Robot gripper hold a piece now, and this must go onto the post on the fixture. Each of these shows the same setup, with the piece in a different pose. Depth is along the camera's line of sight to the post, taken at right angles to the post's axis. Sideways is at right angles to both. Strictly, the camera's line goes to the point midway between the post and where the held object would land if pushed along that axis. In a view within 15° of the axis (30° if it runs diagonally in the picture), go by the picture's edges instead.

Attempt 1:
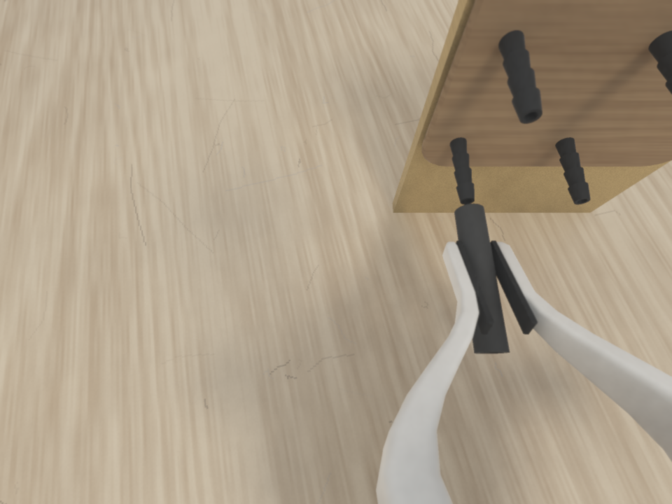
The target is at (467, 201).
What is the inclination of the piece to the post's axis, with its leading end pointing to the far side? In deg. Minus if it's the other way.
0
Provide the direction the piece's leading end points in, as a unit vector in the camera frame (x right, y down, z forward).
[0.00, -0.94, 0.35]

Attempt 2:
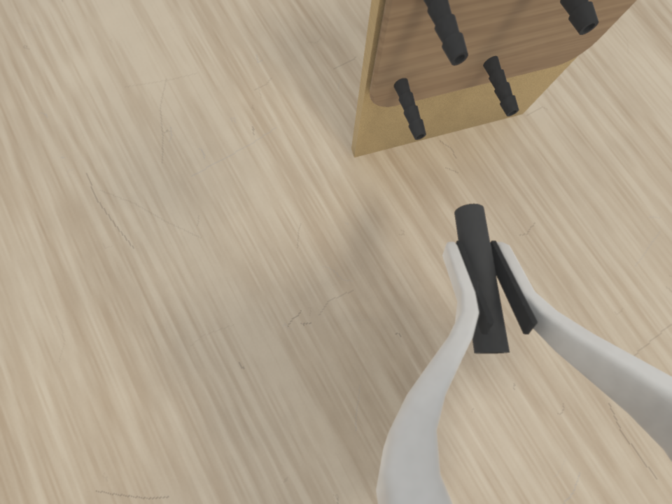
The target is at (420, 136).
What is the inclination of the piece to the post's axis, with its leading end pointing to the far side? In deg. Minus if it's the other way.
+16
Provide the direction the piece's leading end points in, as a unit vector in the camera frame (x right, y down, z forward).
[0.00, -0.94, 0.35]

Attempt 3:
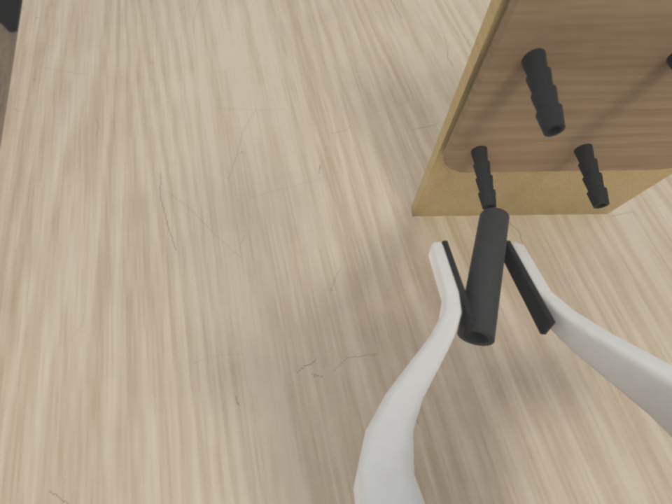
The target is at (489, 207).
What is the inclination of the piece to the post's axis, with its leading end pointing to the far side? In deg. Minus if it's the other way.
+23
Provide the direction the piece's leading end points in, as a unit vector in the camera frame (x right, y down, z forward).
[0.37, -0.76, 0.54]

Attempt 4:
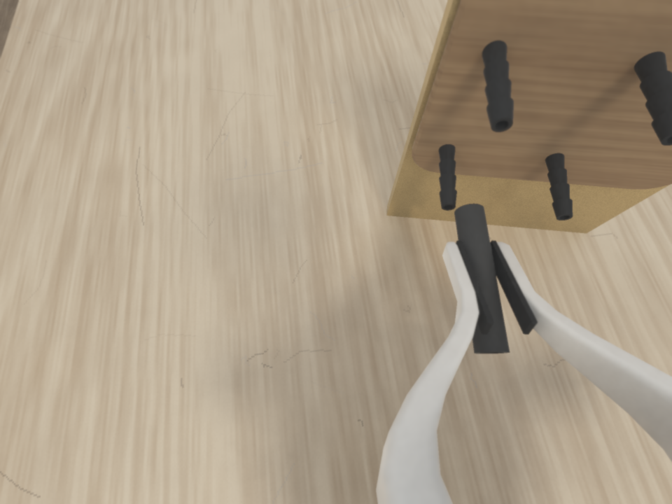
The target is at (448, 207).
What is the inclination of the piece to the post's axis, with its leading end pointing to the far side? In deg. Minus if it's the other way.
-2
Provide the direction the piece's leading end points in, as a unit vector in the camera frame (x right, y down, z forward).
[0.00, -0.94, 0.35]

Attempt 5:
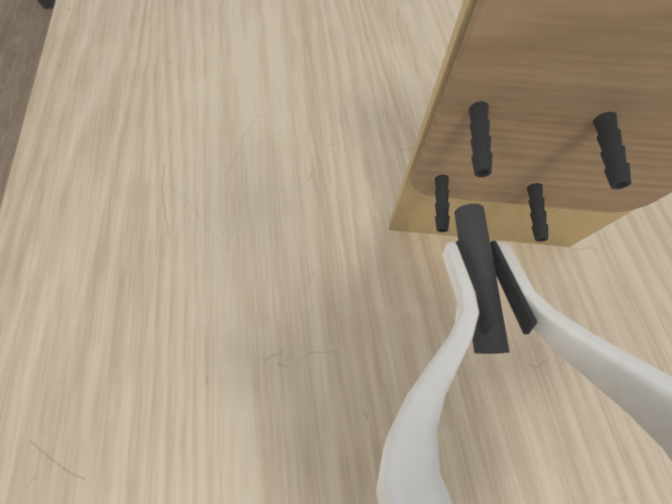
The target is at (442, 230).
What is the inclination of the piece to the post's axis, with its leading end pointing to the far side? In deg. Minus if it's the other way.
-3
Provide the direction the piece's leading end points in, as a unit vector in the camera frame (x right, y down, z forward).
[0.00, -0.94, 0.35]

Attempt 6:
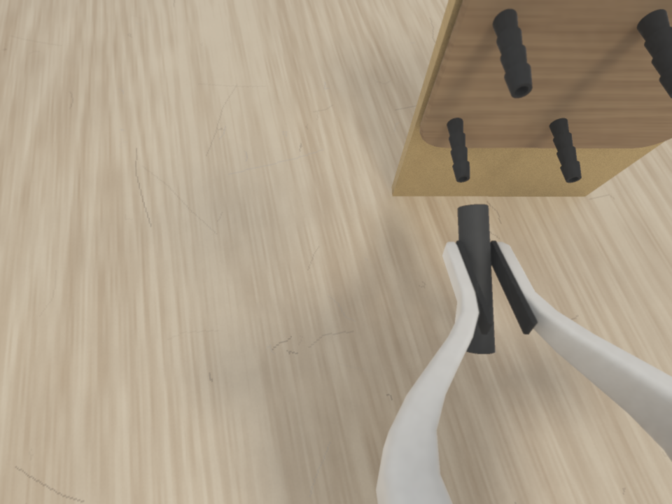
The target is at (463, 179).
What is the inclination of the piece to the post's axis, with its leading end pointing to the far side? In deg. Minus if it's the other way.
-17
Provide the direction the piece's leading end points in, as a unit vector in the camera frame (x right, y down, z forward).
[-0.03, -1.00, 0.04]
